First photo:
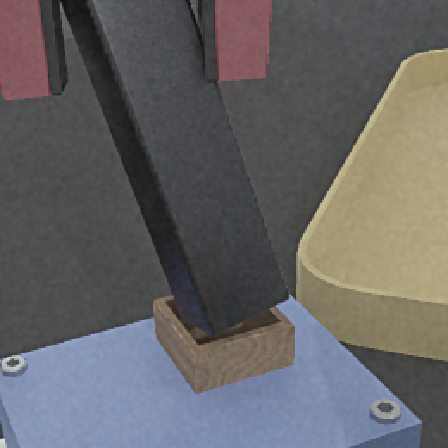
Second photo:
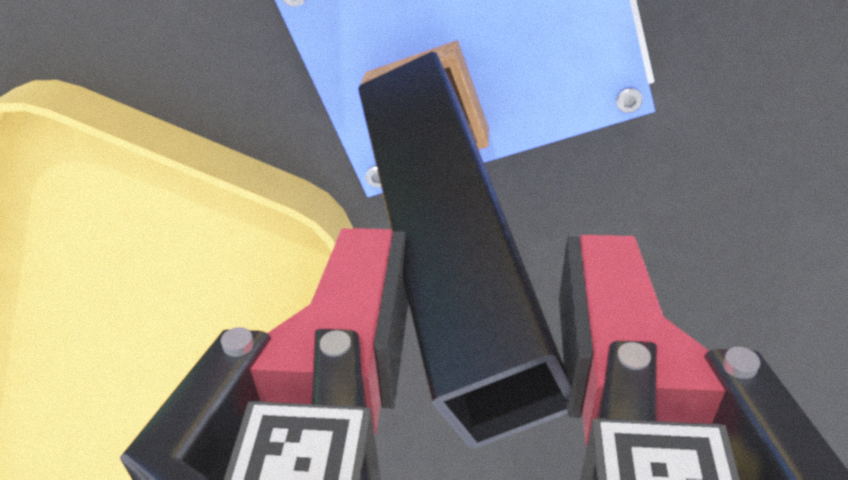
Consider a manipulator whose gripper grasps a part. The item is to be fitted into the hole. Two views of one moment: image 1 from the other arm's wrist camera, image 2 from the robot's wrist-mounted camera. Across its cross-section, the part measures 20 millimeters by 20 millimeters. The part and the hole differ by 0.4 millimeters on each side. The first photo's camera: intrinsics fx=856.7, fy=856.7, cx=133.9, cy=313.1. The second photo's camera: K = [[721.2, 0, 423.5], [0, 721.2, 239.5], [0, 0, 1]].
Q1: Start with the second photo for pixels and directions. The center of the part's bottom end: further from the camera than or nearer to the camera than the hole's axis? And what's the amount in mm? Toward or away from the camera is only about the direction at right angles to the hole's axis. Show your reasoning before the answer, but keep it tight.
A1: The second photo: tip at (411, 100), hole at (424, 118)
The first photo: tip at (234, 308), hole at (221, 311)
Let g be the gap along the axis, d the offset away from the second photo's camera, and s the offset to the right in the second photo
s ≈ -4.0 mm
In the second photo it looks -3.5 mm out along the axis: 0.4 g + 0.92 d + 0.03 s = -3.5
In the first photo it looks 0.6 mm out along the axis: 0.84 g + 0.54 d + 0.1 s = 0.6
Solving: g = 4.9 mm, d = -5.8 mm
Answer: 5.8 mm nearer

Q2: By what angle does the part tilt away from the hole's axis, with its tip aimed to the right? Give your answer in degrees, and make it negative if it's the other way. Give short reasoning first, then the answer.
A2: Tip at (411, 100)
50 mm back along its center line: (461, 253)
If it were straight, that would be at (383, 205)
The difference has a component of 88.6 px to the right
At about 5.42 px/mm, that's 88.6 / 5.42 = 16.3 mm
Its rear end leans asin(16.3 / 50) = 19° that way, so its tip points to the left
Answer: -19

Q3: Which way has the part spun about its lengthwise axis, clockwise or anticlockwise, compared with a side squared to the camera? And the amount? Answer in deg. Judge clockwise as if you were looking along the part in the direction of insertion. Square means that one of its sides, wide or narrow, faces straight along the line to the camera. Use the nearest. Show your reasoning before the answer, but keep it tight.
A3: Across its tip, its midline runs from (373, 117) to (450, 82)
Square to the camera, that would run from (371, 113) to (452, 86)
So it's rolled about 8° anticlockwise
Answer: 8° anticlockwise

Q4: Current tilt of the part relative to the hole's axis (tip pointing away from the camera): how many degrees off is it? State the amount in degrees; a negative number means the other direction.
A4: -10

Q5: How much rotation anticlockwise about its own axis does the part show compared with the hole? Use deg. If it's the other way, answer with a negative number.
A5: 2

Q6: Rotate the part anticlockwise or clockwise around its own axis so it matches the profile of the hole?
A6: Clockwise

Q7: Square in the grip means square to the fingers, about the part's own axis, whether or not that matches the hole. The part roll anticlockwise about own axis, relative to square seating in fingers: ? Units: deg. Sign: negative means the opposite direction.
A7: 19

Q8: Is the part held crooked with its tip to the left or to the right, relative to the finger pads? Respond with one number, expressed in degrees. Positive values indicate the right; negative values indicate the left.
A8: -16
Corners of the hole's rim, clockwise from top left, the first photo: (164, 301), (241, 280), (281, 321), (198, 345)
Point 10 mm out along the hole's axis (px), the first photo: (219, 274)
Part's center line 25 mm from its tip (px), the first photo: (197, 205)
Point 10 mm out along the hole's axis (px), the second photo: (420, 135)
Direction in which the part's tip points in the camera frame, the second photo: [-0.20, -0.71, 0.67]
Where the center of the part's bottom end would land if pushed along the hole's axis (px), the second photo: (413, 92)
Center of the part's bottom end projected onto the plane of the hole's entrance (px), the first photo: (234, 326)

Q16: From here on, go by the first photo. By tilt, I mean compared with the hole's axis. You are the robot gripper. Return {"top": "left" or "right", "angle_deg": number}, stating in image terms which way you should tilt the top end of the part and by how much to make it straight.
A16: {"top": "right", "angle_deg": 17}
